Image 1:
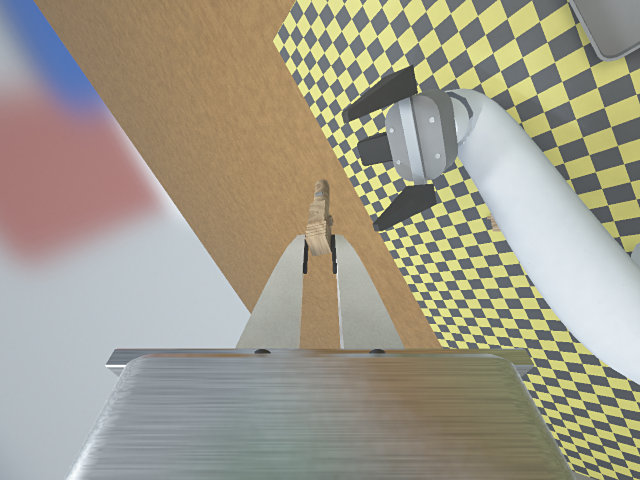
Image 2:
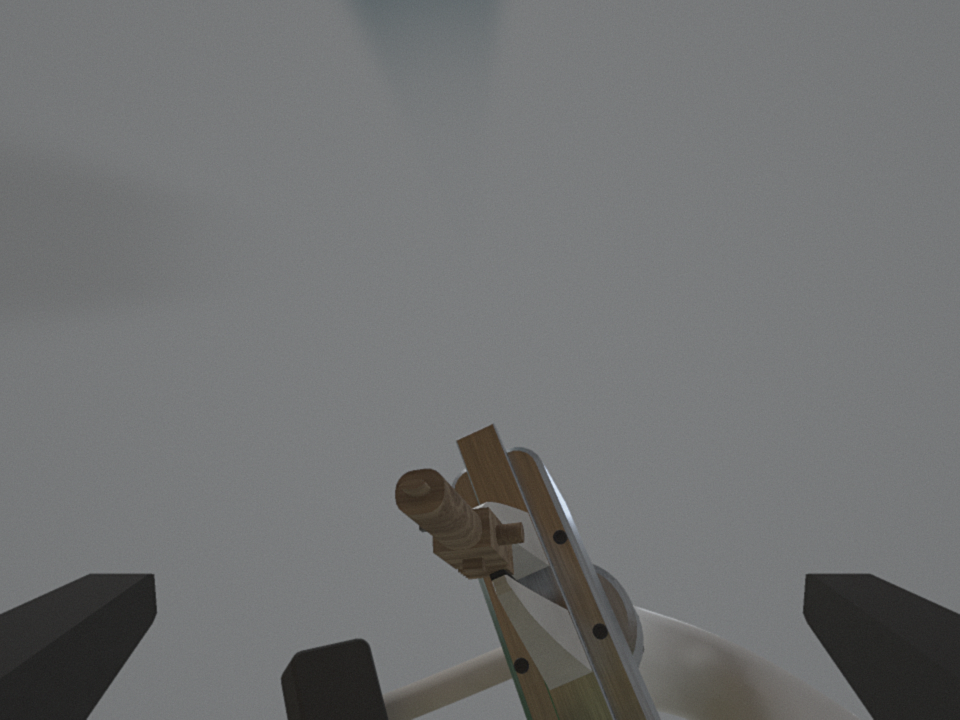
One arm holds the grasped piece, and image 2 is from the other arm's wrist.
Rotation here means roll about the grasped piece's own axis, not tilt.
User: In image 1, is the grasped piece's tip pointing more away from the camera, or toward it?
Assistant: Away
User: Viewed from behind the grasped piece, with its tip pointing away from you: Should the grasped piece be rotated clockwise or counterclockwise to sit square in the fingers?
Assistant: Clockwise
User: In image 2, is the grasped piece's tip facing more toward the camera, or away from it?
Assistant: Toward
